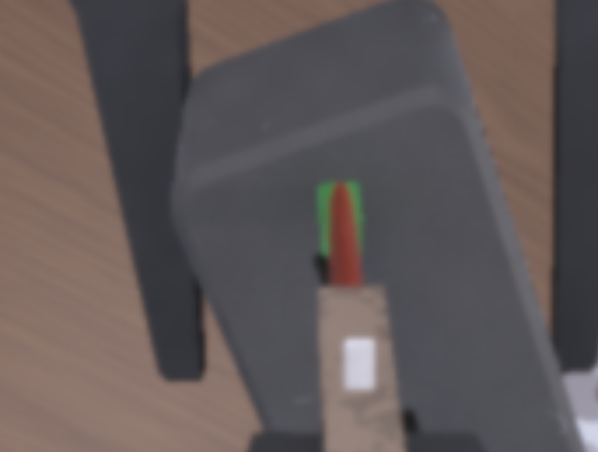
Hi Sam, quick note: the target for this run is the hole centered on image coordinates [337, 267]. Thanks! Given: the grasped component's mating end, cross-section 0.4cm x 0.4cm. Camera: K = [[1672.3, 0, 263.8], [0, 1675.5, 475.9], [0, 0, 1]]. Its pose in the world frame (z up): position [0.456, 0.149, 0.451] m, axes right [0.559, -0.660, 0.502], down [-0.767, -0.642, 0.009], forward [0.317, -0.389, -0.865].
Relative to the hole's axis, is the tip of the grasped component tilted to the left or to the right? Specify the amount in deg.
0 degrees

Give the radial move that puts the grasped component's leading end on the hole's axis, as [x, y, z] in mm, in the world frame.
[-3.8, -5.8, -3.4]

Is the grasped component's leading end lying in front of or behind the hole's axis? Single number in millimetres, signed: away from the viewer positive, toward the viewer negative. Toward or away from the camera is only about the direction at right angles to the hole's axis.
-7.7

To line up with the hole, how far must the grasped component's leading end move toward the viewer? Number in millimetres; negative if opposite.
-7.7

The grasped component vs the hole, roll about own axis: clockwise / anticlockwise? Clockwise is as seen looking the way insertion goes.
Clockwise

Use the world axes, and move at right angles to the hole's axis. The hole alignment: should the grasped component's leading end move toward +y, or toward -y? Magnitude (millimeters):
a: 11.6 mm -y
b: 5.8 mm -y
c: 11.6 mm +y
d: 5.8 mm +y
b

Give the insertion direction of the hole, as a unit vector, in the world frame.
[0.67, 0.00, -0.74]

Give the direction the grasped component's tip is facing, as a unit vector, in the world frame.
[0.67, 0.00, -0.74]

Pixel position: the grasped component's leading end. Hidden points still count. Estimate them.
(339, 200)

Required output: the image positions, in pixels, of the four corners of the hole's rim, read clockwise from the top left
(310, 256), (350, 242), (364, 279), (324, 292)

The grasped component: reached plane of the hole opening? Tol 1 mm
Yes

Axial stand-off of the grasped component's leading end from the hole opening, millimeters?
0.1 mm

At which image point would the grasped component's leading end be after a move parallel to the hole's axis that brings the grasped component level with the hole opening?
(339, 199)

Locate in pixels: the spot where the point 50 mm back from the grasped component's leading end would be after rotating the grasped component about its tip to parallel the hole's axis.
(360, 445)

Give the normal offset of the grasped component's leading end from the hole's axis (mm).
7.7 mm
